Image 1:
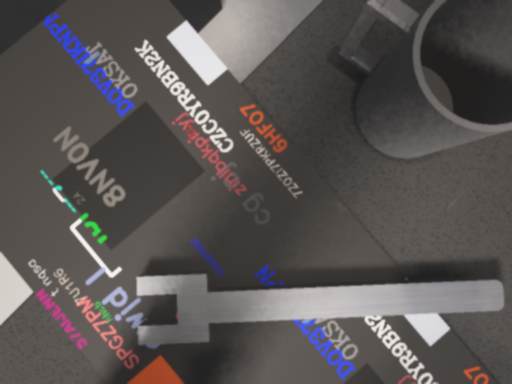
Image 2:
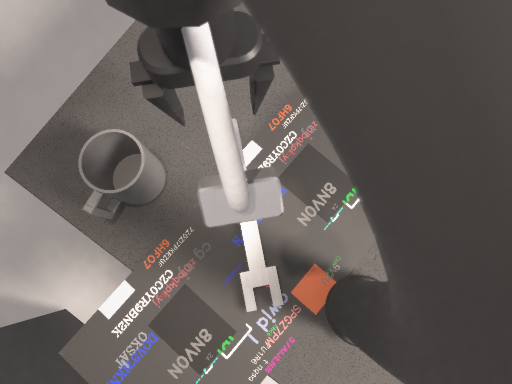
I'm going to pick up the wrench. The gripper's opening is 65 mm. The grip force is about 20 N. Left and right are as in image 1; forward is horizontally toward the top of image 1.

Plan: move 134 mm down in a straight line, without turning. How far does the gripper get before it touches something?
All the way
